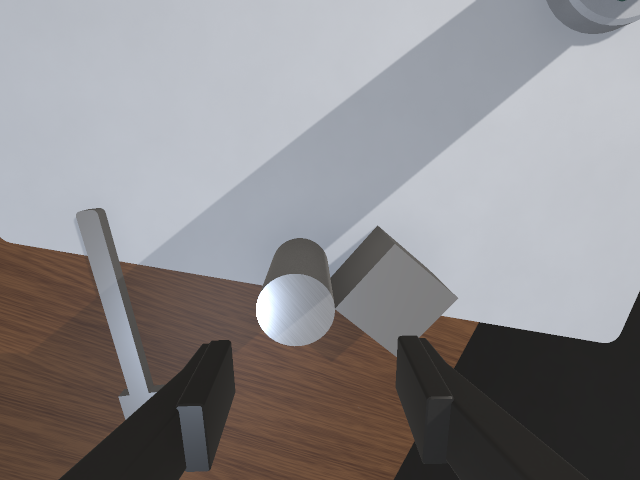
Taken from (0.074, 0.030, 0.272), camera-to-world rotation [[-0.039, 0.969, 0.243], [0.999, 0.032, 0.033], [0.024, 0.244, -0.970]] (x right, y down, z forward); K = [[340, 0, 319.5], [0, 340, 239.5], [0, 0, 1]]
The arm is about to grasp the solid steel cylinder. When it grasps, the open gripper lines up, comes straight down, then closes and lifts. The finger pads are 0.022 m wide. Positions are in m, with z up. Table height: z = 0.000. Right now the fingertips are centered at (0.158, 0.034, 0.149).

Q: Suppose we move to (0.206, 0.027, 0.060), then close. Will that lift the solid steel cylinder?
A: No.
